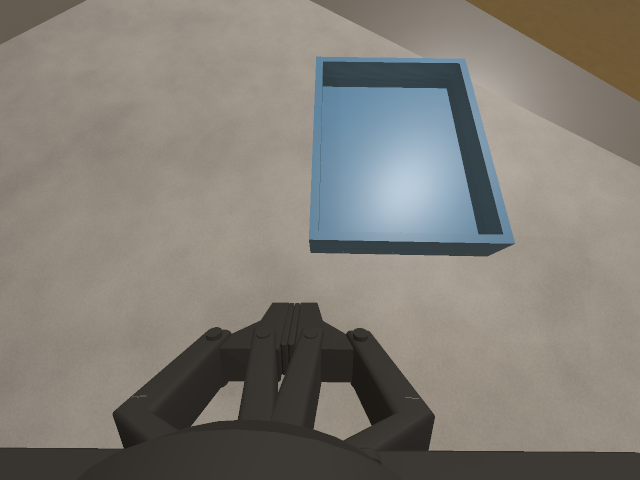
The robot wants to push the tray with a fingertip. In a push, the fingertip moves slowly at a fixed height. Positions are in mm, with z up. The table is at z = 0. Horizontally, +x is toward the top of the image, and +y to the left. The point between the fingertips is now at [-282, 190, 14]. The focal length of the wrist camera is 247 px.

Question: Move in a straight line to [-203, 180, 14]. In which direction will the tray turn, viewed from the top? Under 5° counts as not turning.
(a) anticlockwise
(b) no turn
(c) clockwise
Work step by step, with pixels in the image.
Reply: The push goes from [295, 316] to [319, 154].
In the image, it goes mostly up.
The center of mass is at [392, 152]. Projected to the push's height, it's at [396, 141].
The push's line passes left of the center of mass.
Pushing up, left of the center of mass, turns it clockwise.
Answer: c
